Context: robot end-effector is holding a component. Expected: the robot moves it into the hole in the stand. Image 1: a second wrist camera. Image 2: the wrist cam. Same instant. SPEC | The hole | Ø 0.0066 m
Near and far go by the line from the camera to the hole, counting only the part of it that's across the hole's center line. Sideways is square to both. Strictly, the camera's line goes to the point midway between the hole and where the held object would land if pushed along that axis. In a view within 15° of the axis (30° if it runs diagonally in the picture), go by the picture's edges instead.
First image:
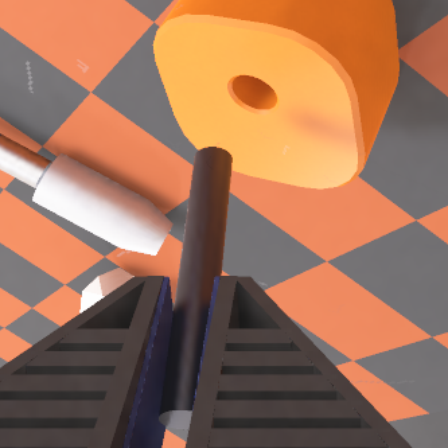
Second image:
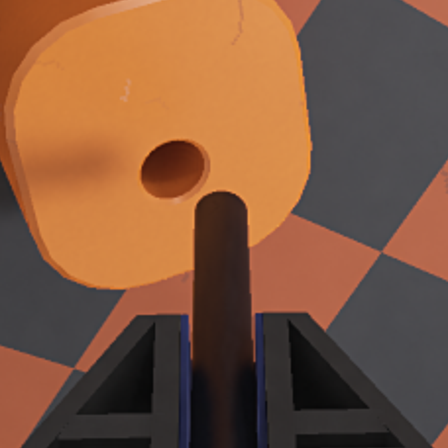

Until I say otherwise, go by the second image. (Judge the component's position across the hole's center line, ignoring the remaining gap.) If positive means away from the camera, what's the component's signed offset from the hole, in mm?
-0.8 mm

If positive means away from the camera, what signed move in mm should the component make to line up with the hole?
+0.8 mm

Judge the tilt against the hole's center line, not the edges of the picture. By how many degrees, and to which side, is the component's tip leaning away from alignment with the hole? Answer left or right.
18 degrees, right

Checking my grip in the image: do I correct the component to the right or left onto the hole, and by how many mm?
Left, 1.6 mm
